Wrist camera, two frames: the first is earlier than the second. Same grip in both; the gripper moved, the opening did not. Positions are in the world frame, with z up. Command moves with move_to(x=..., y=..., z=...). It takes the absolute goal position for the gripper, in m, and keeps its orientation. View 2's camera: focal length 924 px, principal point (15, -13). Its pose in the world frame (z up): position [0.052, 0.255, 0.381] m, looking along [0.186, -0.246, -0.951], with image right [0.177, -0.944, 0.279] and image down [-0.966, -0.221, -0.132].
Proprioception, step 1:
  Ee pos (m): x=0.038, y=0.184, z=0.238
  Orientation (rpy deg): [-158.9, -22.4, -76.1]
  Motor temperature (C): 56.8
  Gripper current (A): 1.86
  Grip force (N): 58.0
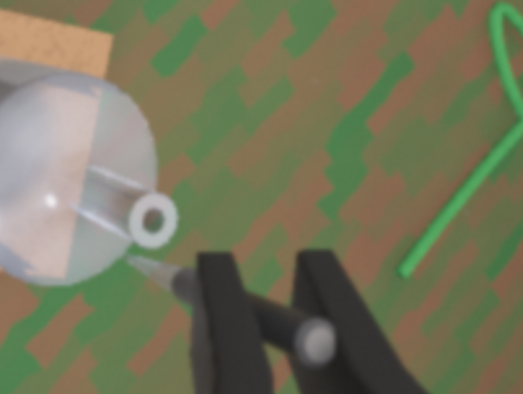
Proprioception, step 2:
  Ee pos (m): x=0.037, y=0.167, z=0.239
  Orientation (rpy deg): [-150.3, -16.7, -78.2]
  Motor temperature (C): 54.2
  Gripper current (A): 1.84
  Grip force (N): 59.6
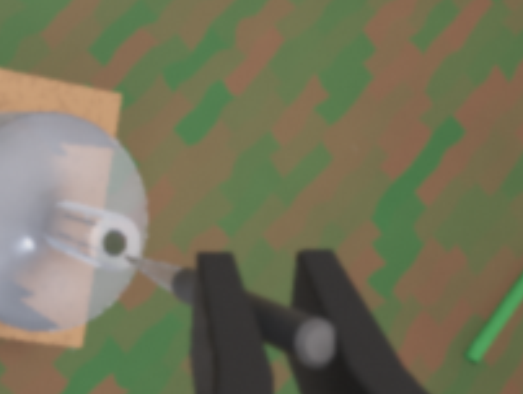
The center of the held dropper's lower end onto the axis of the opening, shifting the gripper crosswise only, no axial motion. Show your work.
Now at x=0.037, y=0.167, z=0.239
Move by x=0.002, y=0.001, z=0.000
x: 0.037 + 0.002 = 0.039
y: 0.167 + 0.001 = 0.168
z: 0.239 + 0.000 = 0.239
=> move_to(x=0.039, y=0.168, z=0.239)

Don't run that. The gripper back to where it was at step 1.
move_to(x=0.038, y=0.184, z=0.238)

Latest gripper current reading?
1.84 A
